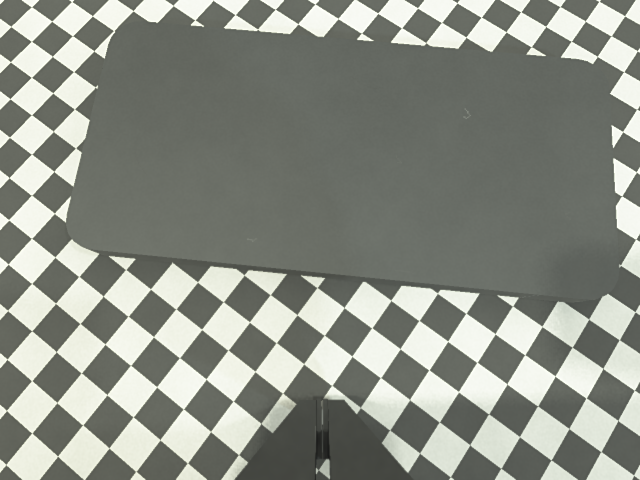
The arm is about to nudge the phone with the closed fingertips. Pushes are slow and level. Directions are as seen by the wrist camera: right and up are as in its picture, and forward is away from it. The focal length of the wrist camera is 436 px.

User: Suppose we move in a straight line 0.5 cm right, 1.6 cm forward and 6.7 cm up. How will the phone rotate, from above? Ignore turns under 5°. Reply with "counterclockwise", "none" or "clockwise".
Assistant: none
